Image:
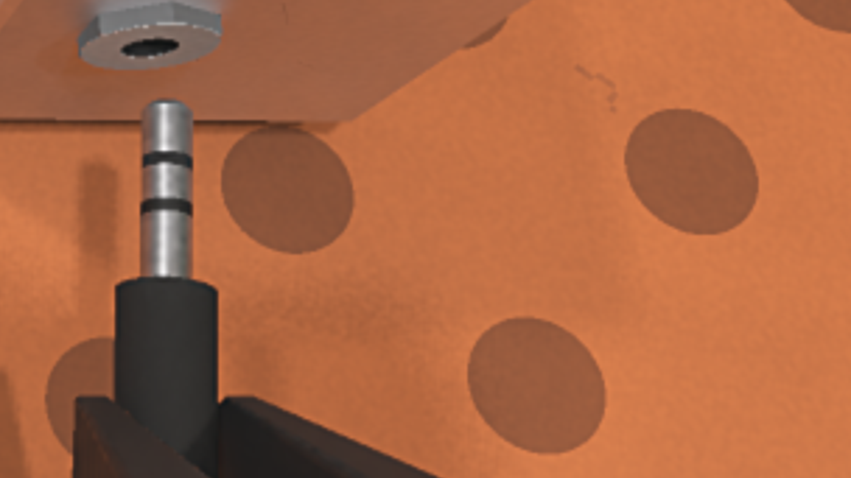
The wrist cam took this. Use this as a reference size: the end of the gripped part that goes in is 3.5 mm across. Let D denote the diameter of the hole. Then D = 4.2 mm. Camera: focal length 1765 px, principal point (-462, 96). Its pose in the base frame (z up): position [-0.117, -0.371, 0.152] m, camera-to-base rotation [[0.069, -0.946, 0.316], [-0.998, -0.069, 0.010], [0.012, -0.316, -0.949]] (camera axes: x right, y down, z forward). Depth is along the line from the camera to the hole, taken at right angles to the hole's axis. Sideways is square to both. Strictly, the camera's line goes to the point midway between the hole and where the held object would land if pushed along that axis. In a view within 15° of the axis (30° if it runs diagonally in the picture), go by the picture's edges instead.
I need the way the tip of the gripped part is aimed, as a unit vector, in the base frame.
[1.00, -0.06, -0.03]
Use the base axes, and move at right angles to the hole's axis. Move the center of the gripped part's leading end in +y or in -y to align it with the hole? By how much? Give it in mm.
+y, 0.8 mm
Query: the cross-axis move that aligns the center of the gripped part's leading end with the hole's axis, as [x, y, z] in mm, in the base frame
[-0.1, 0.8, 0.1]
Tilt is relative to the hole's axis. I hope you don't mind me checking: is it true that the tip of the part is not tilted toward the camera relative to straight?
Yes
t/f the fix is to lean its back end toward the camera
false
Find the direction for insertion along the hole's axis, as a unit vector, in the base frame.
[1.00, 0.07, 0.00]
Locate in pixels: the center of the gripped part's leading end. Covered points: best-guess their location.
(167, 104)
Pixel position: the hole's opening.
(149, 47)
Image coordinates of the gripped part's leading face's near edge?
(166, 98)
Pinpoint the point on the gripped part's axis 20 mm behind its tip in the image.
(165, 373)
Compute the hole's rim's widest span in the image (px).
60 px
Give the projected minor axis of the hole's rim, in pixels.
18 px
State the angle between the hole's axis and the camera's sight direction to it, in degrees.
71 degrees
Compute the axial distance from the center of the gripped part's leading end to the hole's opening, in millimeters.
4.4 mm
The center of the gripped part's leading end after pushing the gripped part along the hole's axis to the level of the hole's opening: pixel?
(160, 47)
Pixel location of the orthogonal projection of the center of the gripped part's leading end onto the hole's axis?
(156, 104)
